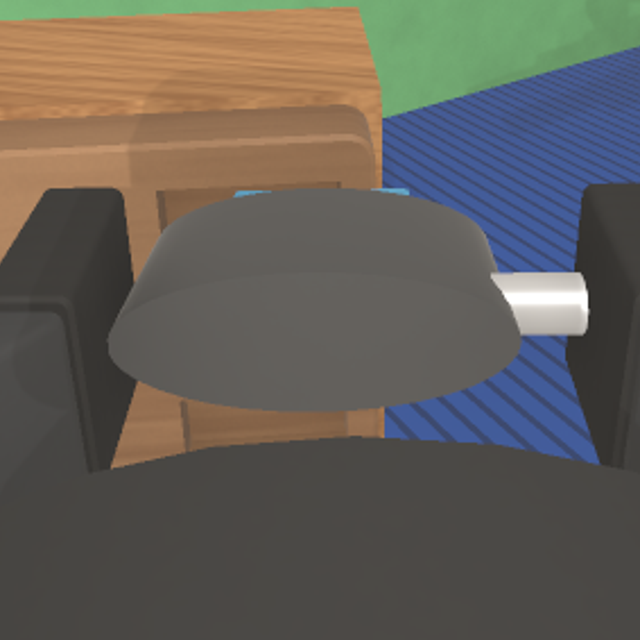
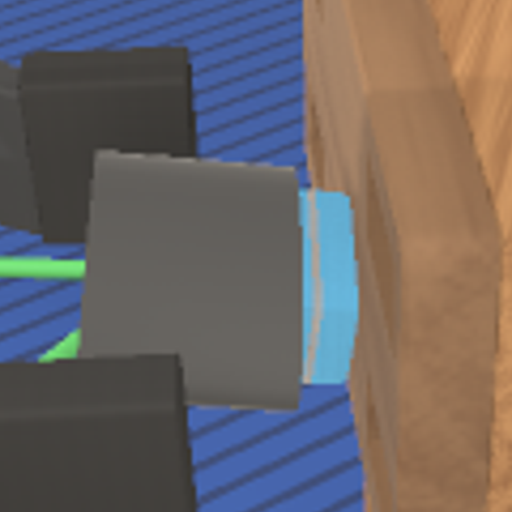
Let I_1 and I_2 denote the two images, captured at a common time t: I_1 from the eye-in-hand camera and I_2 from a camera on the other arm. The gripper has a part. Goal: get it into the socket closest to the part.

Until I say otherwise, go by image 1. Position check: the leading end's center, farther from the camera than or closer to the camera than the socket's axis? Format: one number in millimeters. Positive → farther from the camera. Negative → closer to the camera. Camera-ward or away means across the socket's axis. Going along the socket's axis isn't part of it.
-3.4
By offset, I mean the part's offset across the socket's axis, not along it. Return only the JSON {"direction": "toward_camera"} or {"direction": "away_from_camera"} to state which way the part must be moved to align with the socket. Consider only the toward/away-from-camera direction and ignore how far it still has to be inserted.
{"direction": "away_from_camera"}
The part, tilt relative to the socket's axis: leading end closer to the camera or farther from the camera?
Farther
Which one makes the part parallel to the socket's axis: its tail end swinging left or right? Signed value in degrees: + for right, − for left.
4
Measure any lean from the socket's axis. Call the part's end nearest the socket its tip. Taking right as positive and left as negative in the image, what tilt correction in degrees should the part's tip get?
-4°
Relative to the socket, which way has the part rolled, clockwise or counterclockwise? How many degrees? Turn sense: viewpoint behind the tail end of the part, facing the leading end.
1° clockwise
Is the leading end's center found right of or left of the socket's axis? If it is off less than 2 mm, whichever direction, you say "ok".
Right
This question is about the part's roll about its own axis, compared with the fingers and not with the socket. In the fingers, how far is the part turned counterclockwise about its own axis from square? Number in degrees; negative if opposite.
0
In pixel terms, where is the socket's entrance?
(251, 229)
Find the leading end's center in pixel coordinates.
(323, 226)
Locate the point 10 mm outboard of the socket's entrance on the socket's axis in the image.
(249, 264)
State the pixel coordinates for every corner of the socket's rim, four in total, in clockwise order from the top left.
(155, 190), (340, 180), (342, 265), (165, 275)
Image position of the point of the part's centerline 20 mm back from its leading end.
(318, 288)
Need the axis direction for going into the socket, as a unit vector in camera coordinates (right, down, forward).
[-0.07, -0.37, 0.93]
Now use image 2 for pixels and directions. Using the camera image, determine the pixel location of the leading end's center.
(348, 287)
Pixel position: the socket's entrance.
(380, 252)
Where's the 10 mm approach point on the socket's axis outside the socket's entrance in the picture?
(306, 258)
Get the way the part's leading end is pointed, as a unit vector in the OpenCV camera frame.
[0.99, 0.07, 0.15]
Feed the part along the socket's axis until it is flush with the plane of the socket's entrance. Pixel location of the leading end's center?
(391, 283)
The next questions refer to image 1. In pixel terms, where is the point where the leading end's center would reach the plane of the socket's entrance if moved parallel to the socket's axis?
(321, 207)
